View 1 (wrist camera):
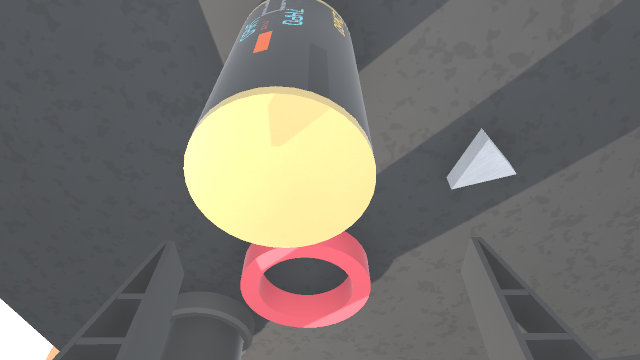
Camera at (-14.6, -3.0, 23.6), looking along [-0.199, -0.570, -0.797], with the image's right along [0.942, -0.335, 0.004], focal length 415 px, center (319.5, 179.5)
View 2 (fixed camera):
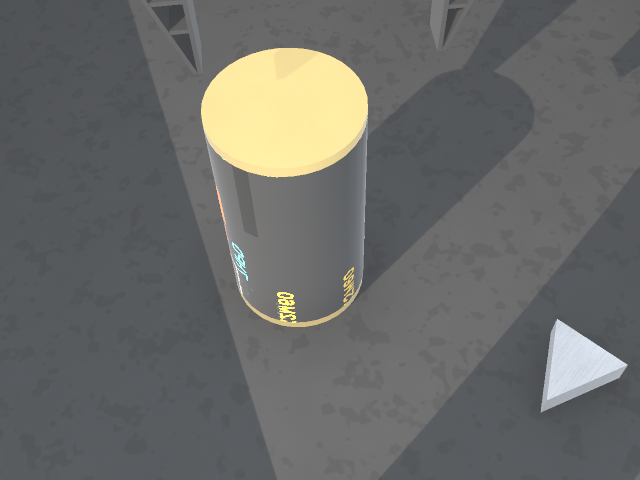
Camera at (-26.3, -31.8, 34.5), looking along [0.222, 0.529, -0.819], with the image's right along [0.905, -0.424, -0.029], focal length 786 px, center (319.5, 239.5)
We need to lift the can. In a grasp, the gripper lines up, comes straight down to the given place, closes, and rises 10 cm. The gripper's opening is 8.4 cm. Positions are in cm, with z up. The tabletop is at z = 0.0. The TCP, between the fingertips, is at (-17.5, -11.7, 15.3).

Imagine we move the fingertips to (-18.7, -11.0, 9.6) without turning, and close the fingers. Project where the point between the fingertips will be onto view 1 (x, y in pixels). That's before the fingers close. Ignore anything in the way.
(288, 145)

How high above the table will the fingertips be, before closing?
9.6 cm

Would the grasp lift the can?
Yes.

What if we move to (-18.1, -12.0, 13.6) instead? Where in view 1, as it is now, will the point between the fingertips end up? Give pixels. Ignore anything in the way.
(308, 228)

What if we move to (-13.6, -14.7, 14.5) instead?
(463, 270)
